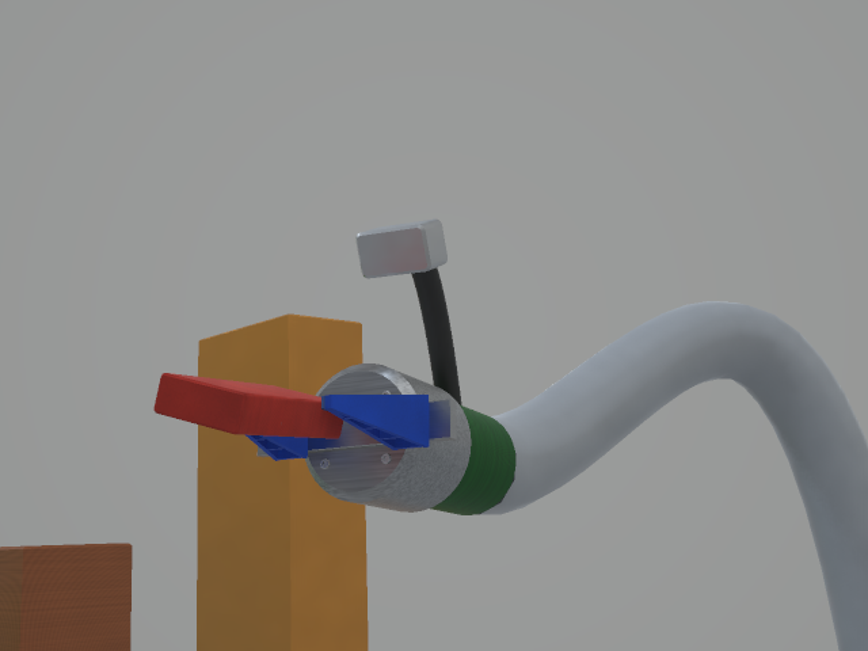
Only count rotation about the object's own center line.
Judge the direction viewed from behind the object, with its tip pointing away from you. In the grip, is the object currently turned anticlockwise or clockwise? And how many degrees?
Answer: Anticlockwise, 17 degrees
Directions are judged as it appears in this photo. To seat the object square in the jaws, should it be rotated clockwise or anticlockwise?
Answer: Anticlockwise
